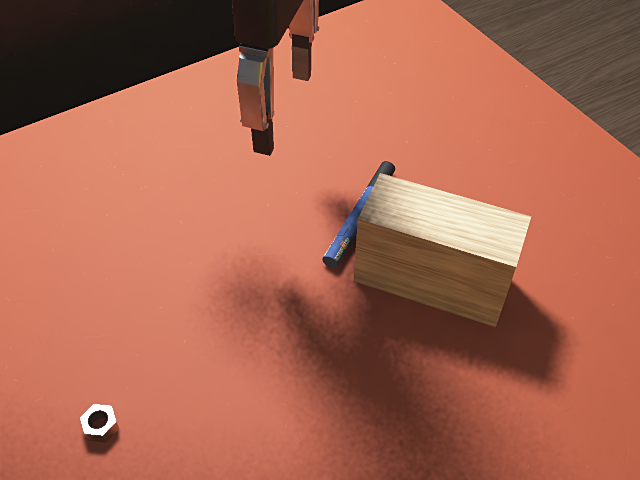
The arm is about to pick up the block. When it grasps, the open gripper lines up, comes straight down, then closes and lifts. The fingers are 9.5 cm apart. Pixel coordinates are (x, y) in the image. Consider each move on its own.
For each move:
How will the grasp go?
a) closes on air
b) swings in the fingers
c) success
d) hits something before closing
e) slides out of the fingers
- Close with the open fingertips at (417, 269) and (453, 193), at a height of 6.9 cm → c
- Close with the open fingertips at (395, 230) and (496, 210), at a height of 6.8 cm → d
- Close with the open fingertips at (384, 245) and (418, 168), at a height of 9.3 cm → a
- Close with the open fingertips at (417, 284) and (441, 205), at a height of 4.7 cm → c
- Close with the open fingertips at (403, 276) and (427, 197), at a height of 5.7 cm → c
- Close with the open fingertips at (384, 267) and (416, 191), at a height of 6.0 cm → c
